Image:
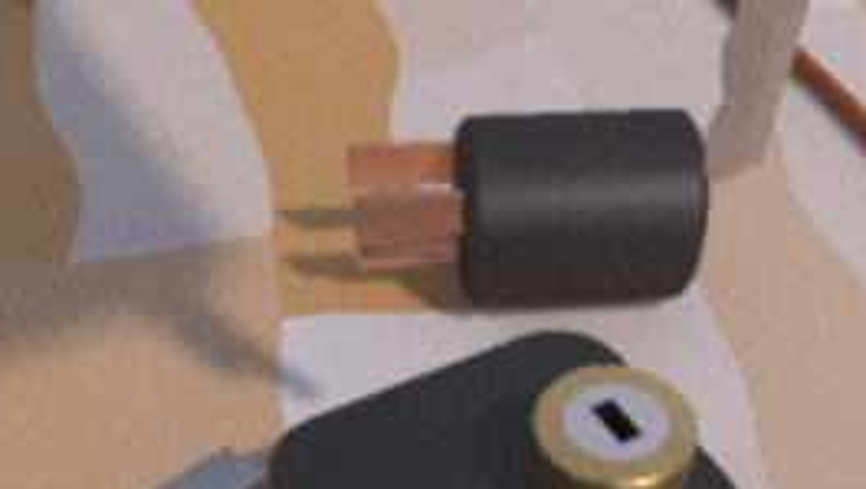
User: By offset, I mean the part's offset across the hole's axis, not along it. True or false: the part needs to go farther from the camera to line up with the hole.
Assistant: False
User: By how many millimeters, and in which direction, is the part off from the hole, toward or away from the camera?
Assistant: 2 mm away from the camera
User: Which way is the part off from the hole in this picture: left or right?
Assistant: right
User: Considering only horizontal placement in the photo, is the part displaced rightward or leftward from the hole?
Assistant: It's displaced rightward.
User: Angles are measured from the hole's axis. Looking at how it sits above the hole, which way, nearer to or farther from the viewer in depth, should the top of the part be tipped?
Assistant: Away from the viewer
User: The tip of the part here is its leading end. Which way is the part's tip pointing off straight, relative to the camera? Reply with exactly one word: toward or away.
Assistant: away
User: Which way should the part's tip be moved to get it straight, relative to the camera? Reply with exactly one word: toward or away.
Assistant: toward
